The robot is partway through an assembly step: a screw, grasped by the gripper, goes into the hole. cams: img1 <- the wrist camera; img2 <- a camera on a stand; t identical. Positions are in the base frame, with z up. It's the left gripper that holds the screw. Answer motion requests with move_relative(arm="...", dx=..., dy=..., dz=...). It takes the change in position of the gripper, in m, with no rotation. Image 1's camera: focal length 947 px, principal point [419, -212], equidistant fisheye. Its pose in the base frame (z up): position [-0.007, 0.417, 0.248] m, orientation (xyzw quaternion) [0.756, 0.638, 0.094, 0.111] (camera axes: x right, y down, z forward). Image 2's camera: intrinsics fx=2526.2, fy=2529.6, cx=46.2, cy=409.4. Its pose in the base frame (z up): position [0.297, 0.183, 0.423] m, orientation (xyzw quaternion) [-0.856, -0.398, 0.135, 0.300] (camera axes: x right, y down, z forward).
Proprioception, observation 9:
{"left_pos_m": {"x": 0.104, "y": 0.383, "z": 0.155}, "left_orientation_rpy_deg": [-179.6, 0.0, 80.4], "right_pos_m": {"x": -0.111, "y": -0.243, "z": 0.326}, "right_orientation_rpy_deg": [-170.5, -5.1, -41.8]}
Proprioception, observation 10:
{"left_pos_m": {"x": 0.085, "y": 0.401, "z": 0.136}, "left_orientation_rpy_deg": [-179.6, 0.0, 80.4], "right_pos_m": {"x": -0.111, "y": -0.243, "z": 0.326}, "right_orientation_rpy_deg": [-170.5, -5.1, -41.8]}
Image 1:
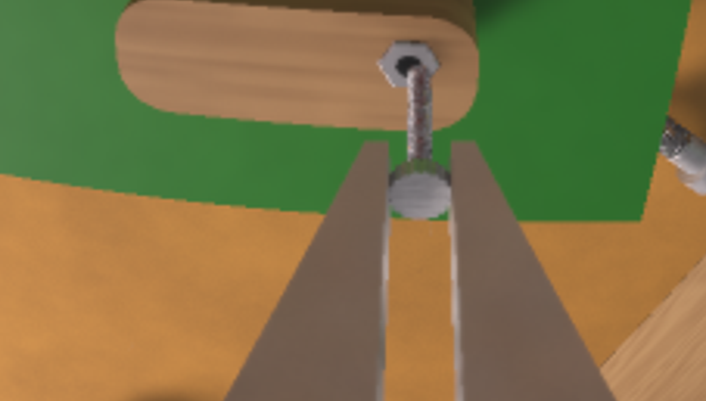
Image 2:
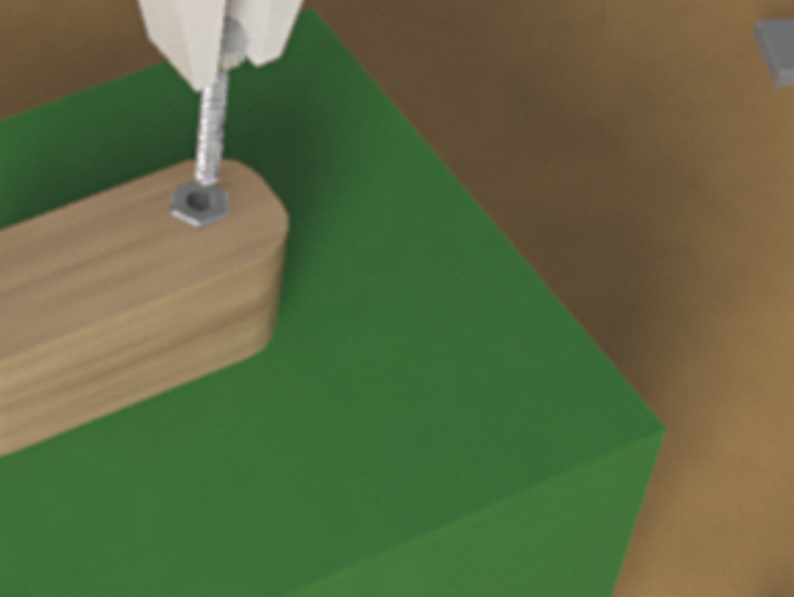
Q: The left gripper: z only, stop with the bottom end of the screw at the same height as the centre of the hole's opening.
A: move_relative(arm="left", dx=0.000, dy=0.000, dz=-0.004)
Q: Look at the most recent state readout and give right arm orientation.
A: [-170.5, -5.1, -41.8]
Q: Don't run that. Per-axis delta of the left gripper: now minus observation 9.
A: {"x": -0.019, "y": 0.018, "z": -0.019}
